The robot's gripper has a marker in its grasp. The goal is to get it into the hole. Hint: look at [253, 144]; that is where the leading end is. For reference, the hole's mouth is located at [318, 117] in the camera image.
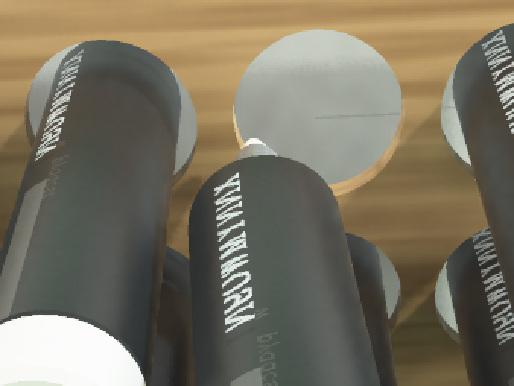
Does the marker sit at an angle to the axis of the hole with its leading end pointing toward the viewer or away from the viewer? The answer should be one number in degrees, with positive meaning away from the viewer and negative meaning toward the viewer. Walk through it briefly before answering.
If it were straight, the marker would be seen about 24° from end-on
It's seen about 24° from end-on
Its rear end leans 24 - 24 = 0°
So: 0
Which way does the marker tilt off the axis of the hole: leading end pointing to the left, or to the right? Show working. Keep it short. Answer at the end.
Leading end at [253, 144]
50 mm back along its center line: [280, 341]
If it were straight, that would be at [251, 342]
The difference has a component of 29.4 px to the right
At about 9.33 px/mm, that's 29.4 / 9.33 = 3.2 mm
Its rear end leans asin(3.2 / 50) = 4° that way, so its leading end points to the left
So: Left
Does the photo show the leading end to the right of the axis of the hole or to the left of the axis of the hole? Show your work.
Leading end at [253, 144], hole at [318, 117]
Gap along the axis ≈ 8.3 mm
Pushed straight in, it lands at [253, 119]
Its miss has a component of 65.3 px to the left
Scale that way ≈ 7.11 px/mm
Offset = 65.3 / 7.11 = 9.2 mm
So: Left
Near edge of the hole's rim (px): [317, 29]
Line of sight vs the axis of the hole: 23°
